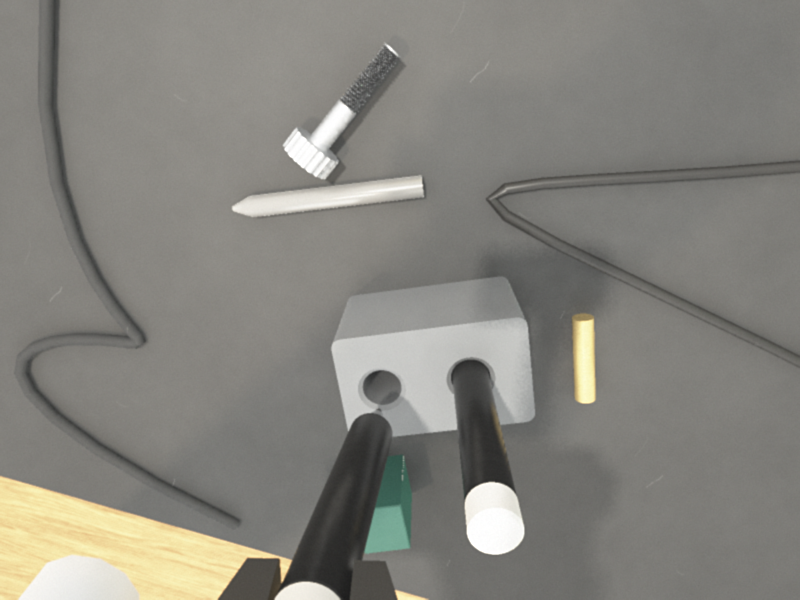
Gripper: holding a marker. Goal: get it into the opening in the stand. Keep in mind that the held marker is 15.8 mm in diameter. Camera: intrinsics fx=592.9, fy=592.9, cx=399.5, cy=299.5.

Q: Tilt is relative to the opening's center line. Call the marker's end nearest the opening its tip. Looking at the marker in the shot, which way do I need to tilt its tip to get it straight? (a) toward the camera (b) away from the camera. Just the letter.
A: a
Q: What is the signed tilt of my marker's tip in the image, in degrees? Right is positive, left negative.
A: 4°
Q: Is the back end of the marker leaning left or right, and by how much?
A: Left, 4°
